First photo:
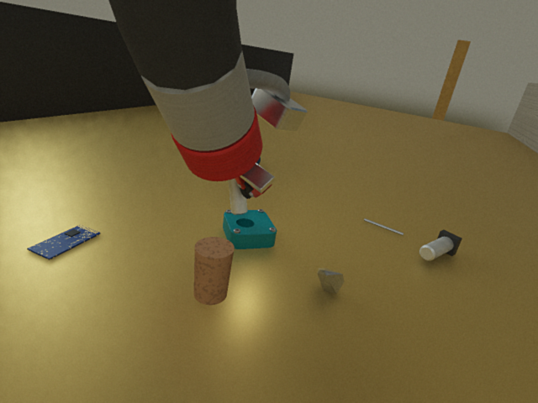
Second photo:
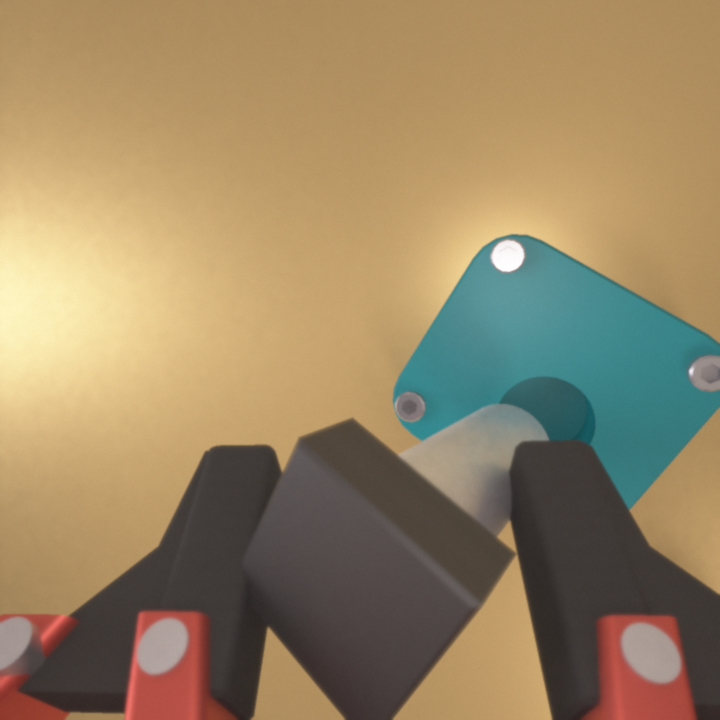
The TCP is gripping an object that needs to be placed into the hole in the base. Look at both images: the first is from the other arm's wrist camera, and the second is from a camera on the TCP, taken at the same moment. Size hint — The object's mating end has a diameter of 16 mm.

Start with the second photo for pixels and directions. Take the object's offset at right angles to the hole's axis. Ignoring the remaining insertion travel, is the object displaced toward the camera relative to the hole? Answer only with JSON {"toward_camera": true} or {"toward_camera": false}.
{"toward_camera": false}

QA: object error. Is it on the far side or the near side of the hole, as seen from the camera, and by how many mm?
Far side, 1.5 mm

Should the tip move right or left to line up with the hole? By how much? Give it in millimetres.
7.0 mm right

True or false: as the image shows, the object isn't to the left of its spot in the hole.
False

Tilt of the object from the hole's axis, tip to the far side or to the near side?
far side

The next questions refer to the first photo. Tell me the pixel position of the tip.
(239,213)

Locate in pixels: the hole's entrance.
(245,222)

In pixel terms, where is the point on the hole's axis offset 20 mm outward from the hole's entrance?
(247,204)

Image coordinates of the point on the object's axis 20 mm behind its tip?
(237,193)

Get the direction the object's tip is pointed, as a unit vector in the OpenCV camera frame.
[0.07, 0.98, 0.20]

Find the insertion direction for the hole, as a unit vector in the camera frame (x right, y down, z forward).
[-0.14, 0.91, 0.39]

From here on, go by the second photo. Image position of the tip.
(506,445)

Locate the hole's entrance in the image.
(543,422)

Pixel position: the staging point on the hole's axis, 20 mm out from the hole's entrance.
(552,457)

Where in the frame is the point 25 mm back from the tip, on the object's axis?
(451,491)

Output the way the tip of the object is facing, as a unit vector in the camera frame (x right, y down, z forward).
[0.56, -0.11, 0.82]

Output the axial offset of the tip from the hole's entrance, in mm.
8.5

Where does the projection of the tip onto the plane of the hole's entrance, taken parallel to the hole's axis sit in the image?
(507,432)

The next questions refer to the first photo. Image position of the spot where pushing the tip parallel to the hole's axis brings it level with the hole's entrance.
(238,220)
